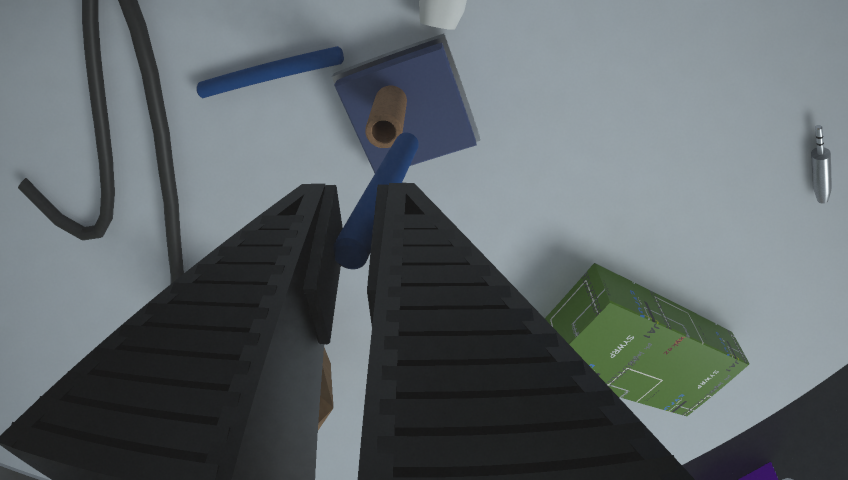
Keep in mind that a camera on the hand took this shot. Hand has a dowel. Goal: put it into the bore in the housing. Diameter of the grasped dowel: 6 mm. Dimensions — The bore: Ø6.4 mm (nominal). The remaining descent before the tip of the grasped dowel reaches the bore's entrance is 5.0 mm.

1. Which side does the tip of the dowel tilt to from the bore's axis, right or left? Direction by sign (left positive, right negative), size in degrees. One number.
-8

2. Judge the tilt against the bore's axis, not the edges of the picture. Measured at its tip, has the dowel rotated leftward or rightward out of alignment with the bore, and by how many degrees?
Rightward, 8°
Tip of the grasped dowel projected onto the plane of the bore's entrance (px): (408,134)
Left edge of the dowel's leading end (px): (399,140)
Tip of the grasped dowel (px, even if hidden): (407,142)
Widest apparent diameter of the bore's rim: 24 px
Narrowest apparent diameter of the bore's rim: 22 px
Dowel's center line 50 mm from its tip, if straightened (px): (394,266)
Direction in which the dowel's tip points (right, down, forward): [0.13, -0.51, 0.85]
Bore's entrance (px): (383,131)

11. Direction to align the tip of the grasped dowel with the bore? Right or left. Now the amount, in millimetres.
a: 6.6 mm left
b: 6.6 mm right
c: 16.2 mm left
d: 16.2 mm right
a

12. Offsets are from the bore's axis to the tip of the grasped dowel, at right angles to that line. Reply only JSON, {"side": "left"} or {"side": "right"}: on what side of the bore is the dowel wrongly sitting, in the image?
{"side": "right"}

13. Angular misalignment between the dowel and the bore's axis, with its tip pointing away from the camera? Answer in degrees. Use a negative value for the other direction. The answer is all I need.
3

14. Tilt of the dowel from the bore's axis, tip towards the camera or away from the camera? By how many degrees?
Away, 3°
